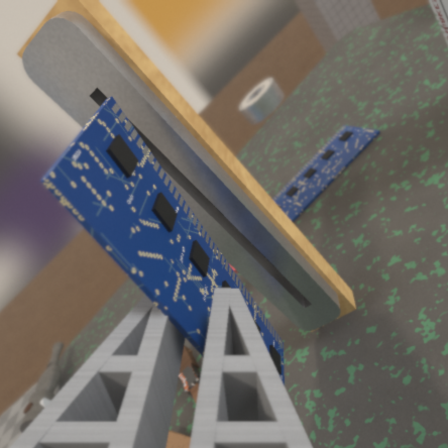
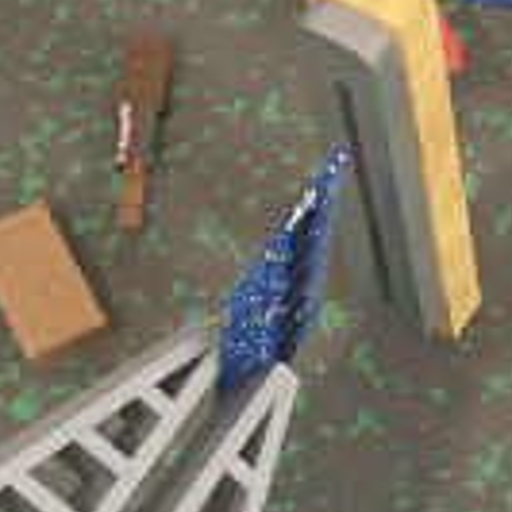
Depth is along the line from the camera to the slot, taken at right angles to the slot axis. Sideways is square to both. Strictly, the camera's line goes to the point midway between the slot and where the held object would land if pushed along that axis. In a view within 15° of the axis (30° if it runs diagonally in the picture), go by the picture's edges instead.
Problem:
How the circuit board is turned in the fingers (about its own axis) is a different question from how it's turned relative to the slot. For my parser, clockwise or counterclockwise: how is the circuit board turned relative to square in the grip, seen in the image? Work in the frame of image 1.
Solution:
counterclockwise

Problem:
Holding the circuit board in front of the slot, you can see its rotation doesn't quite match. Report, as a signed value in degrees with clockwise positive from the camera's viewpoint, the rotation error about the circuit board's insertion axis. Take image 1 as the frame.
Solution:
+12 degrees

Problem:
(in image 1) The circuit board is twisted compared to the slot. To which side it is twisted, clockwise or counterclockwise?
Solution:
Clockwise

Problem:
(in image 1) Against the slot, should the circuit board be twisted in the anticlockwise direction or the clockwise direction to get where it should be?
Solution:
anticlockwise

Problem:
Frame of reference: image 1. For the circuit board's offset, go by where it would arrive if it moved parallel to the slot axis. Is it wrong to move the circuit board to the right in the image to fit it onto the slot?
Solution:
No

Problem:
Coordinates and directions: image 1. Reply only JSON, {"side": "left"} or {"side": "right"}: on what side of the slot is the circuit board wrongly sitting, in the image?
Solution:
{"side": "left"}

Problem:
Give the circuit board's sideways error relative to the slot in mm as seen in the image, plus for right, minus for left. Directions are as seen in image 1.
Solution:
-1.0 mm

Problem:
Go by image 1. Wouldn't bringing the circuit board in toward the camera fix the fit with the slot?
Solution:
Yes

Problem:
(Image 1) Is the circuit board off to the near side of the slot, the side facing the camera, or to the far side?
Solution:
far
